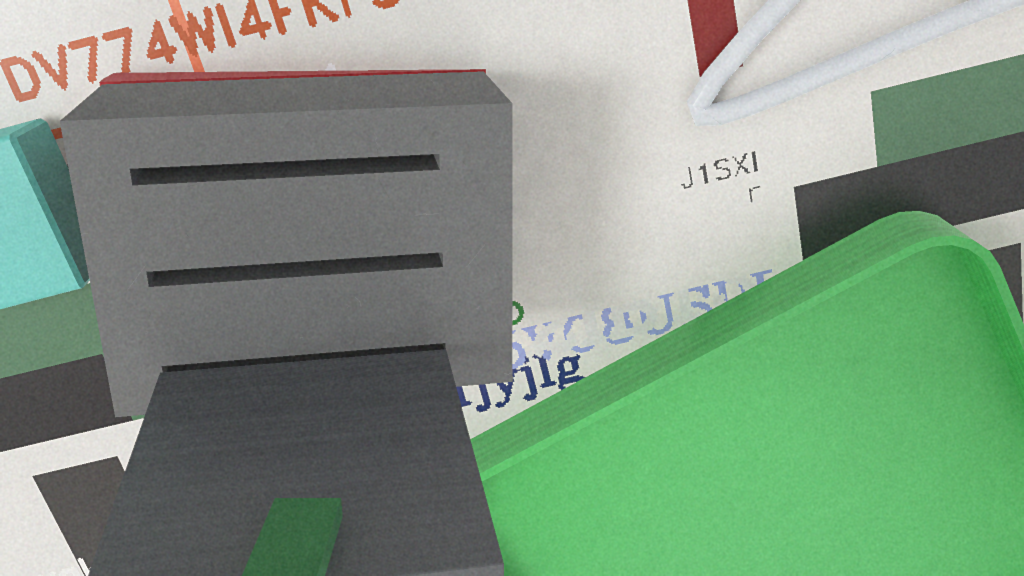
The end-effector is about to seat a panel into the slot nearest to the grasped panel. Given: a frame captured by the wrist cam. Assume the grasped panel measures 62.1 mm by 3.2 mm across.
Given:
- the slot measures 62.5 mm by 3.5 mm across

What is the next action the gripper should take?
It's lined up and straight, so slide it straight in.
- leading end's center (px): (307, 366)
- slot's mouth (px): (307, 361)
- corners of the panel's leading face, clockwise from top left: (160, 372), (446, 348), (446, 361), (162, 385)
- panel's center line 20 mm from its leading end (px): (305, 410)
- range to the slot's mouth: 21.8 cm
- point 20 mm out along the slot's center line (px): (306, 404)
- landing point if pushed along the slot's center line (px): (307, 360)
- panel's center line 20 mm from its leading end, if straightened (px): (305, 411)
